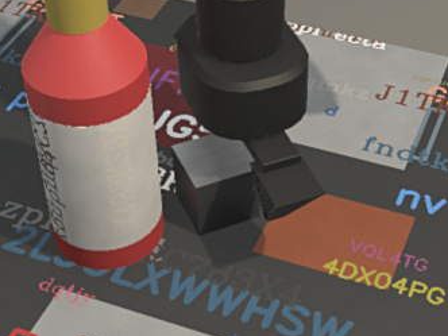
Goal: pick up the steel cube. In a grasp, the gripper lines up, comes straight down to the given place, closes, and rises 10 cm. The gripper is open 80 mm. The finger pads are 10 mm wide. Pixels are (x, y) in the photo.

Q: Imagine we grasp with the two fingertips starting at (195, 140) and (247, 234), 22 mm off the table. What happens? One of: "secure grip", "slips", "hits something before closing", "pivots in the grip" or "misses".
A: secure grip
